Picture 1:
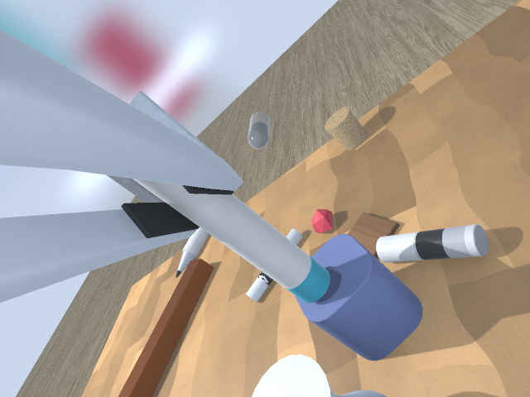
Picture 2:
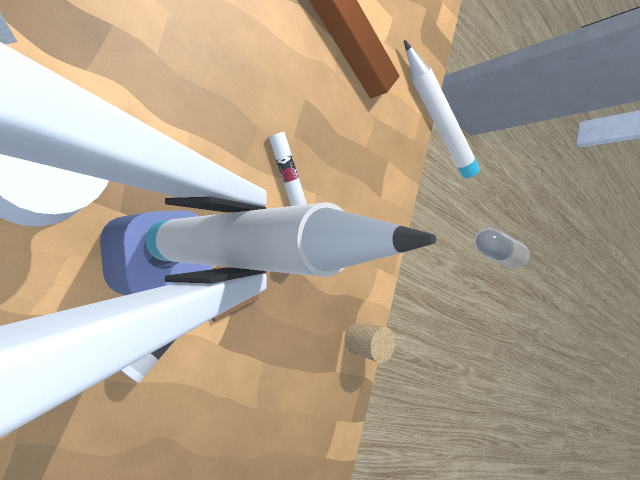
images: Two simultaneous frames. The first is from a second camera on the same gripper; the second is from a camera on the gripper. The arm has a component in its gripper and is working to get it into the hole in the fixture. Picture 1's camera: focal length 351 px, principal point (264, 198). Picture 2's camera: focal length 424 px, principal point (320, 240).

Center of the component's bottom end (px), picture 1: (316, 286)
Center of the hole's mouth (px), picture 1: (325, 283)
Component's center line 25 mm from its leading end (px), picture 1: (278, 257)
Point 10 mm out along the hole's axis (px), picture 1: (311, 272)
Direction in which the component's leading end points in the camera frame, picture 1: [0.70, 0.59, 0.41]
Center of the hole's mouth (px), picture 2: (164, 248)
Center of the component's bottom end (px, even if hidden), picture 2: (165, 240)
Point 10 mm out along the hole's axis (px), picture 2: (173, 248)
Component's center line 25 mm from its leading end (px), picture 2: (188, 240)
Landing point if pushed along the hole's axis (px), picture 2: (163, 240)
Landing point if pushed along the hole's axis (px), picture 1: (319, 289)
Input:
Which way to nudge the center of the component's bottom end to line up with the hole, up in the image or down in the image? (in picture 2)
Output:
Down
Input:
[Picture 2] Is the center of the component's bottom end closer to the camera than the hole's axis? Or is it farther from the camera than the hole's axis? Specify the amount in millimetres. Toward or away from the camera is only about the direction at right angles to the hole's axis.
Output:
0.5 mm closer
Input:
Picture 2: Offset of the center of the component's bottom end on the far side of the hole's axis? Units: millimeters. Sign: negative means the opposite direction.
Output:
-0.5
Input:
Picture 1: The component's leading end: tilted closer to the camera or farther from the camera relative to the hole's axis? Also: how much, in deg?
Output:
0°
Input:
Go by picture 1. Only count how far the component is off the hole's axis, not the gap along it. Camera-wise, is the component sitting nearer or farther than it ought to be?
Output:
farther
